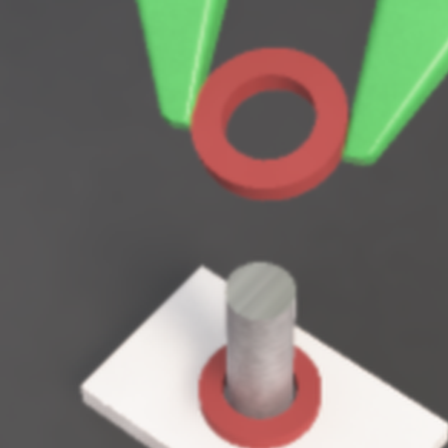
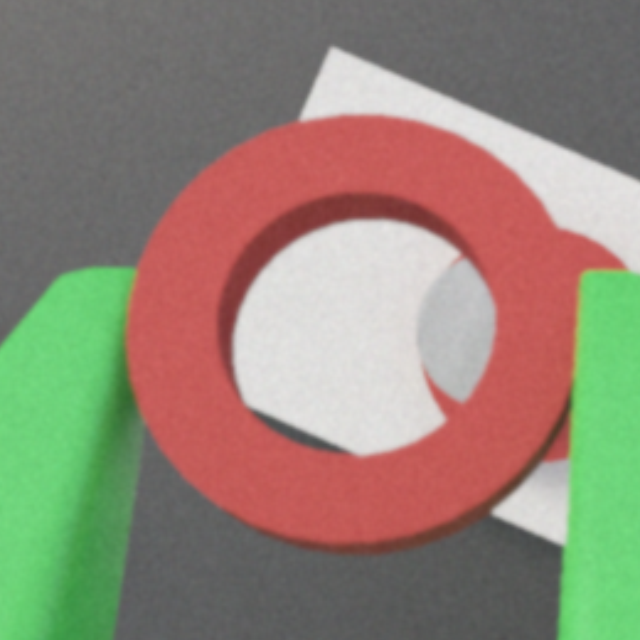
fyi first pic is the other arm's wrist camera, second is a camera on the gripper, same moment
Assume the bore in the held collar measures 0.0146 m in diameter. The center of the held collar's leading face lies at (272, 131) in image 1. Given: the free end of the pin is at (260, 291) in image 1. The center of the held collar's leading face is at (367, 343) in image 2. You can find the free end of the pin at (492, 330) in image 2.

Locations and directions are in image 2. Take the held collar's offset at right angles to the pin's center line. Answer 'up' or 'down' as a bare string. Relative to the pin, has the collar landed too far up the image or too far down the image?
down
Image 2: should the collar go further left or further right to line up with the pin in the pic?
further right
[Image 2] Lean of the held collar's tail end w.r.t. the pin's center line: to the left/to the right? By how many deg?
4.4° right
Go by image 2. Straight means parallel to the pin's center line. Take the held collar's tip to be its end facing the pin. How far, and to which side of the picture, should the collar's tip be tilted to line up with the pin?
4.4° to the right
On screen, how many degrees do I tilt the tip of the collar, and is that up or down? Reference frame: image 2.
14.7°, up
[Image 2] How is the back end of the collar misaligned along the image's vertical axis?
Tilted up
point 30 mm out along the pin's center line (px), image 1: (260, 180)
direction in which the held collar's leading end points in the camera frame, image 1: [0.14, 0.31, 0.94]
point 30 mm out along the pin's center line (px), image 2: (422, 310)
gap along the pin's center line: 39 mm
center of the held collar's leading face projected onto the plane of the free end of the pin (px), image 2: (476, 360)
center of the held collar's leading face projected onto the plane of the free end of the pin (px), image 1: (270, 281)
